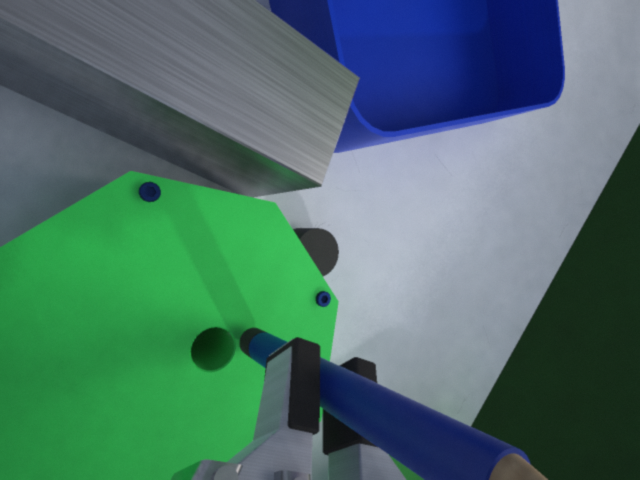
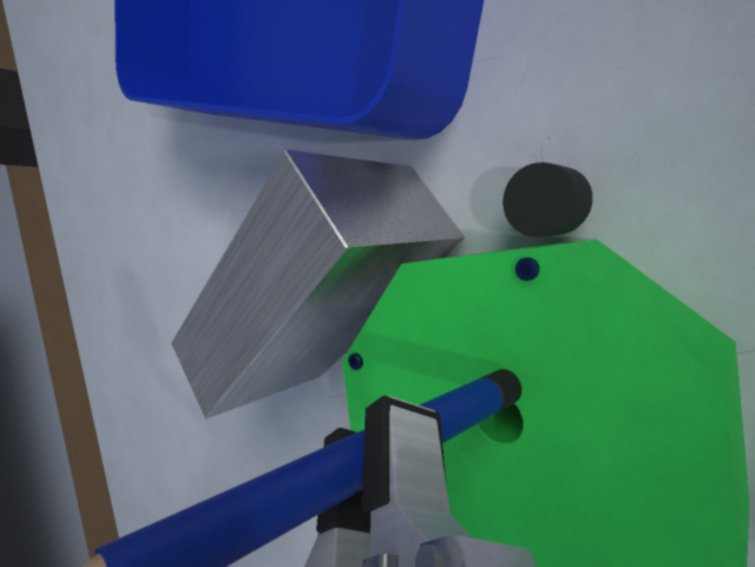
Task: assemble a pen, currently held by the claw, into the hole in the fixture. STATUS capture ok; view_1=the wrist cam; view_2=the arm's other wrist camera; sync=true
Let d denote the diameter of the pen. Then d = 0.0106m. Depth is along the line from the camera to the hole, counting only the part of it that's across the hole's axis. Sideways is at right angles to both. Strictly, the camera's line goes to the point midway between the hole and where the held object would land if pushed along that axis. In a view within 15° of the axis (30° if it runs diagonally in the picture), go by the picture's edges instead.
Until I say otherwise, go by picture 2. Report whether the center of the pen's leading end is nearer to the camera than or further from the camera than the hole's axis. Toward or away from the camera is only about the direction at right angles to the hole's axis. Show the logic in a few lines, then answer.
Picture 2: leading end at (507, 385), hole at (497, 418)
Picture 1: leading end at (252, 341), hole at (213, 349)
Let g be the gap along the axis, d the offset away from picture 2's camera, and s the offset downward in picture 2
s ≈ -6.1 mm
In picture 2 it looks -8.6 mm out along the axis: 0.56 g + 0.83 d + 0.03 s = -8.6
In picture 1 it looks 8.0 mm out along the axis: 0.39 g - 0.77 d + 0.5 s = 8.0
Solving: g = 3.6 mm, d = -12.5 mm
=> Nearer

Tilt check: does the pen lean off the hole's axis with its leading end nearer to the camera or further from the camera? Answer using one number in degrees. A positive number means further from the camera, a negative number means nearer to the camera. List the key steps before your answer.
If it were straight, the pen would be seen about 31° from end-on
It's seen about 34° from end-on
Its back end leans 34 - 31 = 3° further from the camera, so its leading end points nearer to the camera
=> -3

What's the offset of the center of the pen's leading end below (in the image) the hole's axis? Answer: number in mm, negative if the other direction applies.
-6.1
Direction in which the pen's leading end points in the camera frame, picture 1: [-0.48, 0.04, 0.88]
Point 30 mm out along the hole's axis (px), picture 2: (448, 456)
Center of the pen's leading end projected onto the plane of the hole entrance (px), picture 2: (512, 382)
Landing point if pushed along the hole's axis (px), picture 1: (248, 338)
